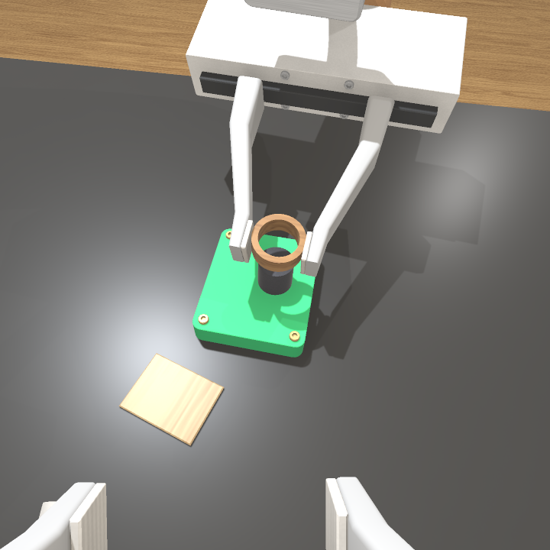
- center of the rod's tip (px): [276, 261]
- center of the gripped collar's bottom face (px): [277, 247]
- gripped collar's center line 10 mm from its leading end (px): [278, 238]
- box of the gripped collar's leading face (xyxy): [251, 224, 304, 271]
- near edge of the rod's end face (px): [275, 276]
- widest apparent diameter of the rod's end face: 36 px
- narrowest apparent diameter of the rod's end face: 29 px
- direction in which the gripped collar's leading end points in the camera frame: [-0.04, 0.38, 0.92]
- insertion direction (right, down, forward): [-0.04, 0.56, 0.83]
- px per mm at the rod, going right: 2.0
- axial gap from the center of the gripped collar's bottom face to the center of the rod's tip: 11 mm
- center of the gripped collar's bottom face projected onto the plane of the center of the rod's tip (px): [276, 261]

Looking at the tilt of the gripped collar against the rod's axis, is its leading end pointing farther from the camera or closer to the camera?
farther

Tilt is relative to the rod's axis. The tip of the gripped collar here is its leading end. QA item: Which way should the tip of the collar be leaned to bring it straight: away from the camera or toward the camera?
The tip should be leaned 12° toward the camera.
